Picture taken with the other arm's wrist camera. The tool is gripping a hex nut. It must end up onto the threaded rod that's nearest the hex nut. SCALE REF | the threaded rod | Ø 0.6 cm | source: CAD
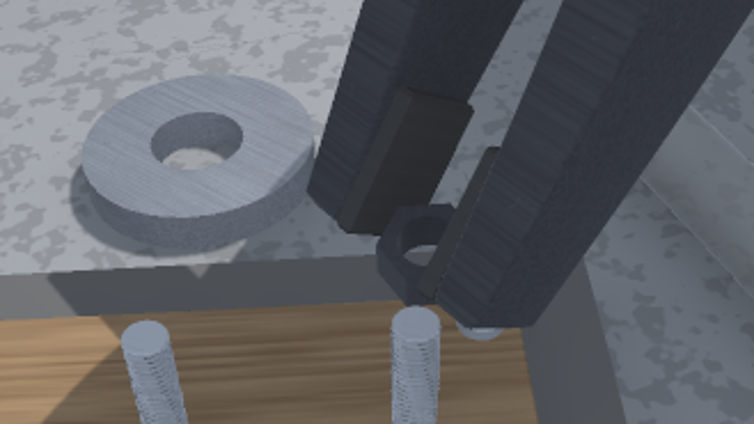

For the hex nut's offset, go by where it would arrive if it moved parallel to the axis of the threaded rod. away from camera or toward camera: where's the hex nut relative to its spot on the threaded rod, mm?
toward camera, 3.7 mm
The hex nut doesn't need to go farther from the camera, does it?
Yes, it does.
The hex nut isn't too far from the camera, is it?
No, it isn't.
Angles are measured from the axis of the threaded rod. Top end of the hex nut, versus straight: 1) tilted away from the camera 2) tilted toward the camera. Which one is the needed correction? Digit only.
1
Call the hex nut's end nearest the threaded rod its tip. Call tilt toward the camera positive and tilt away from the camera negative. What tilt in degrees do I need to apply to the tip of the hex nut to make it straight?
+10°
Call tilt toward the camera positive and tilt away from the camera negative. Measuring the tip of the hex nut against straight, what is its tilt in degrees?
-10°
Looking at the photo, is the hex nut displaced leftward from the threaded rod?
No
